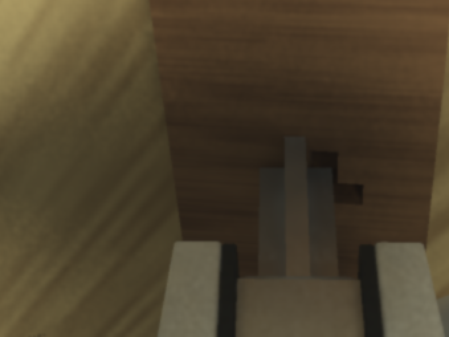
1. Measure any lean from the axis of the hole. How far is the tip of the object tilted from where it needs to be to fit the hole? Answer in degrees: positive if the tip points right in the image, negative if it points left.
-5°
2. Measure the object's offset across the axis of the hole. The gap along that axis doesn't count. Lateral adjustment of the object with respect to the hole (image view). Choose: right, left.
Right
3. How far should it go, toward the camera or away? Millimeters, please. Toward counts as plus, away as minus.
-3 mm
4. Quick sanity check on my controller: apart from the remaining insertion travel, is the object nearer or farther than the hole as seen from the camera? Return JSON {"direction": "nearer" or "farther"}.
{"direction": "nearer"}
